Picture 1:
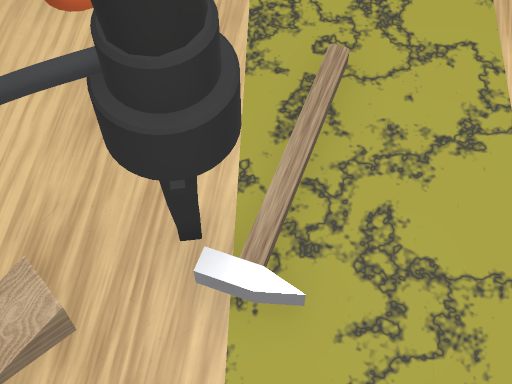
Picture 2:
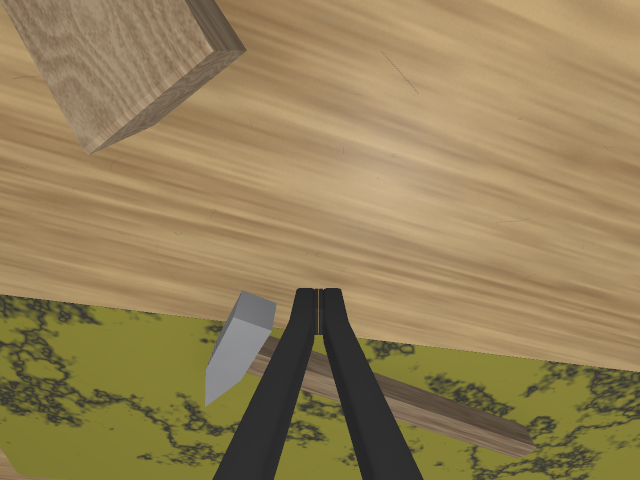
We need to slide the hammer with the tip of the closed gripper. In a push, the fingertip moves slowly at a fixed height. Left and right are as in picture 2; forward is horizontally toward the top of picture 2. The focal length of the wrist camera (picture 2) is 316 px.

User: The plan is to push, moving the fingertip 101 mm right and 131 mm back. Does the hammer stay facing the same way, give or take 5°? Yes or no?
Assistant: No

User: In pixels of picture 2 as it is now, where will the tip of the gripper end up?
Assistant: (457, 436)
